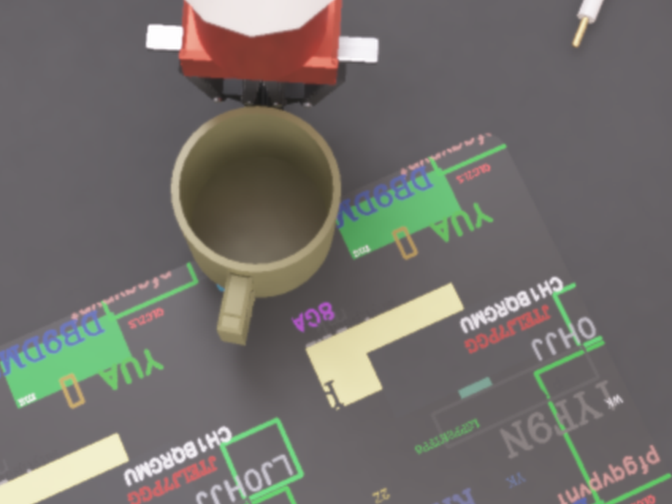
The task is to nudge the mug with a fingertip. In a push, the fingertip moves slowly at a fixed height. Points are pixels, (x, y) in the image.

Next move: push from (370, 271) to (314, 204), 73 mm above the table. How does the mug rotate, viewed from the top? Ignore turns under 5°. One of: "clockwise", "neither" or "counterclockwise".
counterclockwise
